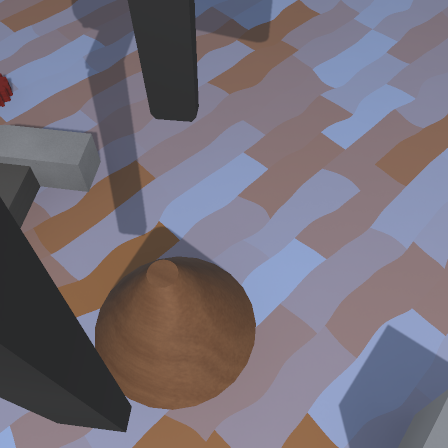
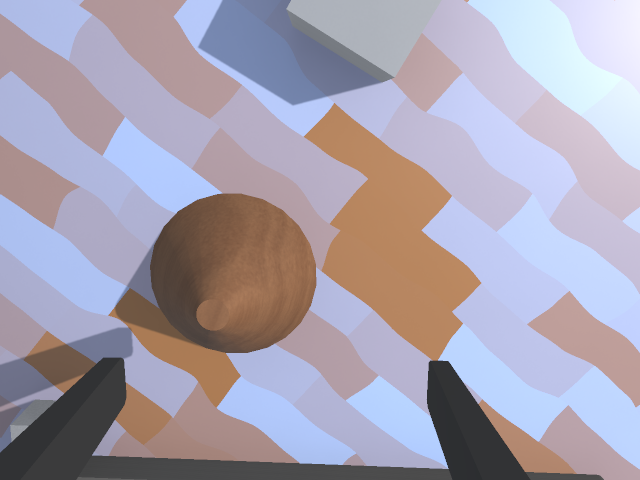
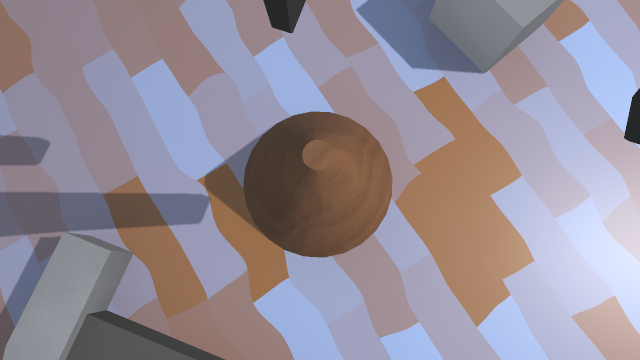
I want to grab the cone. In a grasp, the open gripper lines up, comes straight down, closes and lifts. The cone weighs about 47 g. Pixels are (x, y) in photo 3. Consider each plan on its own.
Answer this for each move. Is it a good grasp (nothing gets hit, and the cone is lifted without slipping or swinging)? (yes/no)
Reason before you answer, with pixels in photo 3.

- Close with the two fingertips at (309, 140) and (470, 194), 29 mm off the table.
Way in: a finger hits the cone at (304, 139).
Answer: no

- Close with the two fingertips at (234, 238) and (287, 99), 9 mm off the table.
Way in: clear.
The fingers overlap it by 15 mm from their tips.
They meet a corner or a slope.
That's too steep for friction to hold.
Answer: no
